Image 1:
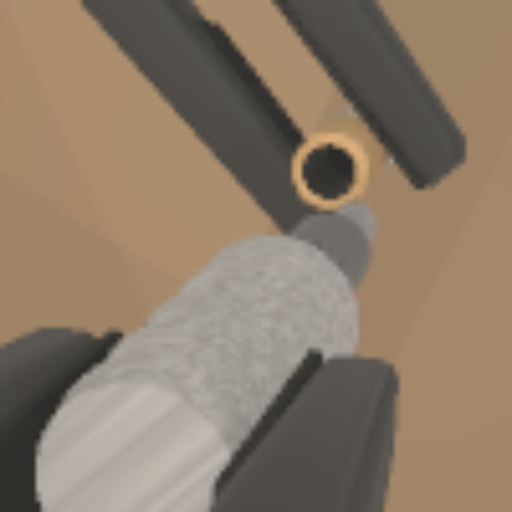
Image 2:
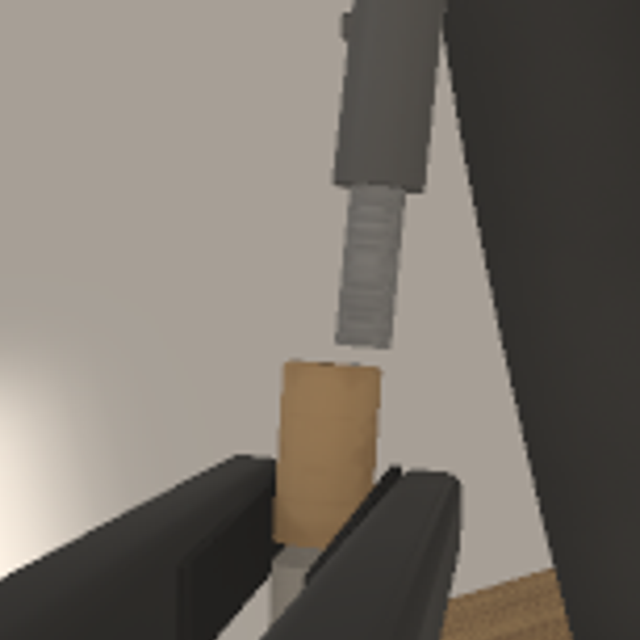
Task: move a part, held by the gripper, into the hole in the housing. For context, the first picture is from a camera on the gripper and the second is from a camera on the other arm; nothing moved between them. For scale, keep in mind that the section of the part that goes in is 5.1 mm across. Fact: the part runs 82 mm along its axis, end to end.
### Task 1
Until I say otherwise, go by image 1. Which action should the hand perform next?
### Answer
Move the part 0.003 m to the left and 0.005 m toward the top of the picture. Then push it straight in.
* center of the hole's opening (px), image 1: (329, 171)
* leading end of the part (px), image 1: (353, 224)
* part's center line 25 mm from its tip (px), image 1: (308, 278)
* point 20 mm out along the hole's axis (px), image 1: (293, 204)
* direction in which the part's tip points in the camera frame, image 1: [0.08, -0.25, 0.97]
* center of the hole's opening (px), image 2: (332, 363)
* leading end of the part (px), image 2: (362, 347)
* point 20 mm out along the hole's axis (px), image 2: (352, 130)
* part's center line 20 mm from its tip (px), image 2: (385, 125)
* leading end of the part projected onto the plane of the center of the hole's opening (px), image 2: (361, 364)
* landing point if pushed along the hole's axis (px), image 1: (356, 222)
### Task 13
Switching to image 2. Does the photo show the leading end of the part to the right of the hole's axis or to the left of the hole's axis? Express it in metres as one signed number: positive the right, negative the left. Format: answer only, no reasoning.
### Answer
0.003
